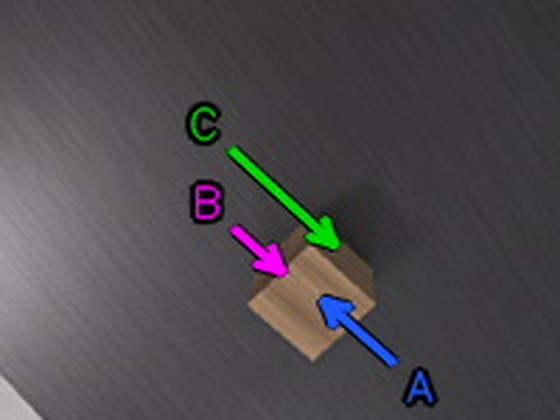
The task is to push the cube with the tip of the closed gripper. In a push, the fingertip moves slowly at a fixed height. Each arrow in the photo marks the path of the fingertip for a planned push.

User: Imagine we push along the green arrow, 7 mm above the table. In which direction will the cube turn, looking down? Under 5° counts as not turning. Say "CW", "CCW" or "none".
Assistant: CW
